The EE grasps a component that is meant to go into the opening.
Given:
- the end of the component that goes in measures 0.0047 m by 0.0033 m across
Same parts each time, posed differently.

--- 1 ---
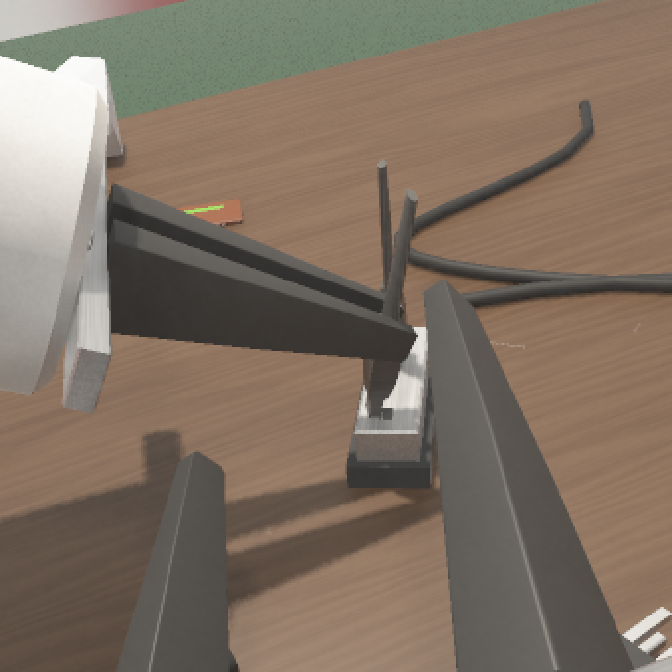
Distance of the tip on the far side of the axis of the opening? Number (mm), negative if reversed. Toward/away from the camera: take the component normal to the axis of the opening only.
0.6
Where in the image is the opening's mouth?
(386, 414)
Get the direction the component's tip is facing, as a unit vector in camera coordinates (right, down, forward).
[-0.08, 0.72, 0.69]

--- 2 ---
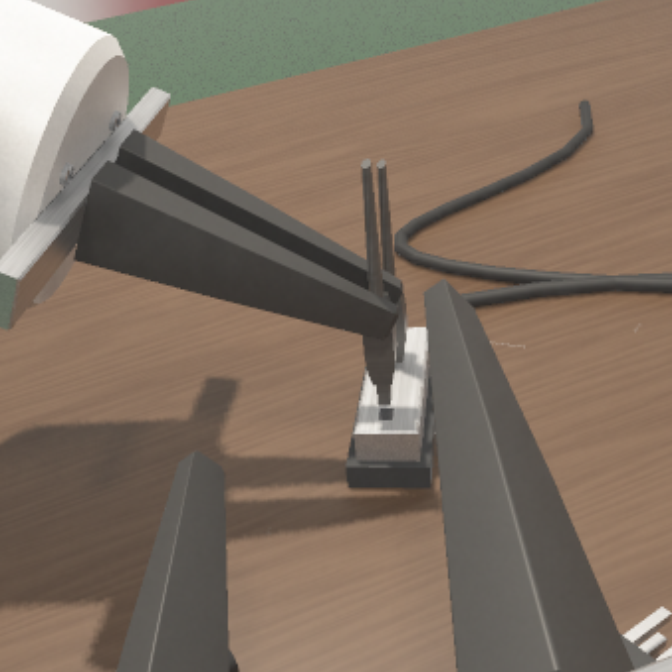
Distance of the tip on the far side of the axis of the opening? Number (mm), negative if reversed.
0.0
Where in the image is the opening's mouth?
(386, 414)
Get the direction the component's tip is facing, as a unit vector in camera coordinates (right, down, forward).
[0.12, 0.79, 0.60]
